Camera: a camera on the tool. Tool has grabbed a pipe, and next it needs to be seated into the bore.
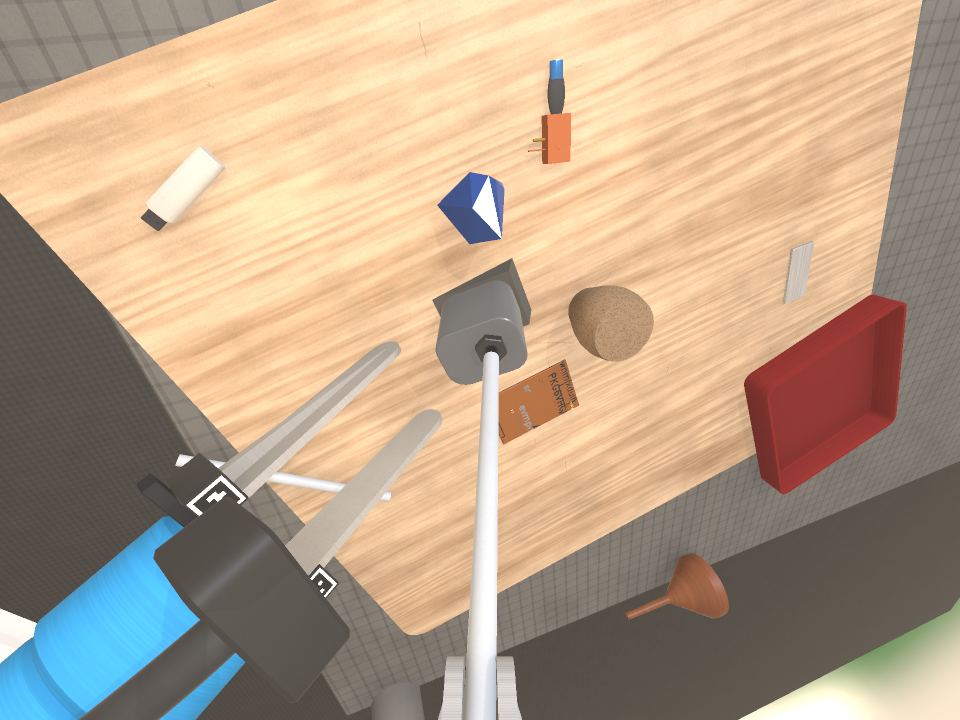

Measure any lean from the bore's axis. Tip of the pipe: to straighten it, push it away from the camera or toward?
Away

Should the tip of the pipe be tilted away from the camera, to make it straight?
Yes

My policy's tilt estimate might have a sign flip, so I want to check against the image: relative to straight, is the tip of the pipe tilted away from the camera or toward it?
The tip is tilted toward the camera.

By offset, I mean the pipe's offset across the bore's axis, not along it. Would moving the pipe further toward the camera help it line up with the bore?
No

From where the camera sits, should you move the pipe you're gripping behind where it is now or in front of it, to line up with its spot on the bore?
Behind

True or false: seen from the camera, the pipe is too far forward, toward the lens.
True

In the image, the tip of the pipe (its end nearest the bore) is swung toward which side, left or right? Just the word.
right

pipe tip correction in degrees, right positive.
-2

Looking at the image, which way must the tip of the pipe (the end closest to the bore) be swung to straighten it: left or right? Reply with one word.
left
